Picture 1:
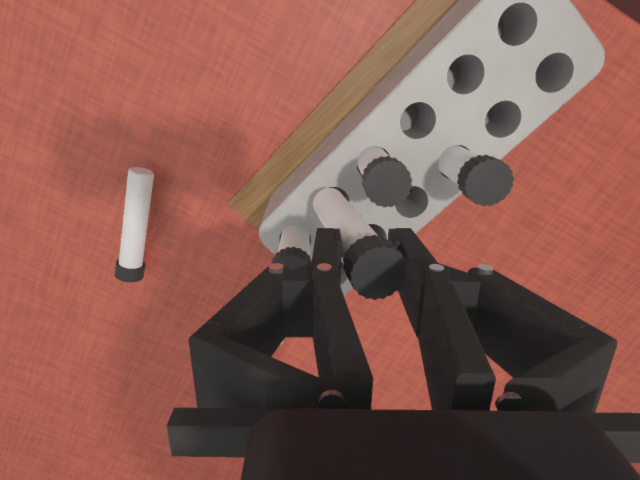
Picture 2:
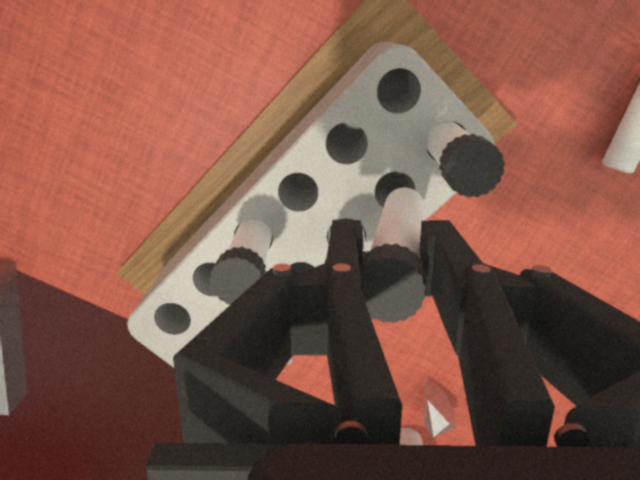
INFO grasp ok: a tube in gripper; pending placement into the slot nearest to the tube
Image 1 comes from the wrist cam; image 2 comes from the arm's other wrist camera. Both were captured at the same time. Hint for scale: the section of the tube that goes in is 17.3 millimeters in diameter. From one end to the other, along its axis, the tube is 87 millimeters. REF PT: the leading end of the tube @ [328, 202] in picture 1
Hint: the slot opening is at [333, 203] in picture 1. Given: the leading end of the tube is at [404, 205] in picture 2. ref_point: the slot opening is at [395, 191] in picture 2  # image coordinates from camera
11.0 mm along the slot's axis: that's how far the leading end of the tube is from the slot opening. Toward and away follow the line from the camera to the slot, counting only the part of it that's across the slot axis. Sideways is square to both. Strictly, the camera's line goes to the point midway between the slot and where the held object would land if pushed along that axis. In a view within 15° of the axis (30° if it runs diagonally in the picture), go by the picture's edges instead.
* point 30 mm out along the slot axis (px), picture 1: [335, 219]
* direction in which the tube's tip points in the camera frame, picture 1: [-0.17, -0.39, 0.91]
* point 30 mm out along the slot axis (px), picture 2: [403, 212]
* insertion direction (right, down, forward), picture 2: [0.02, -0.37, 0.93]
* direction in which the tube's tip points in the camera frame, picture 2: [0.20, -0.35, 0.92]
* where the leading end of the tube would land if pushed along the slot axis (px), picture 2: [401, 198]
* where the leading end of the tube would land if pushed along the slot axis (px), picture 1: [327, 197]
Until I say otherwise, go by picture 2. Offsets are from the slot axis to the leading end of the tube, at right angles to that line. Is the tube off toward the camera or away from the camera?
away from the camera
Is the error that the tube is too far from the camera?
Yes
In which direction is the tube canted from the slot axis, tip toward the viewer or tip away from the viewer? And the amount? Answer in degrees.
5° away
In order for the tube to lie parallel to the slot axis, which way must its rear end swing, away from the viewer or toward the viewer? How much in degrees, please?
5° away
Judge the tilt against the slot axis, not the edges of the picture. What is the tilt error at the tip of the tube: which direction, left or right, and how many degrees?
Right, 9°
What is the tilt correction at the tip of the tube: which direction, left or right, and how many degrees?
Left, 9°
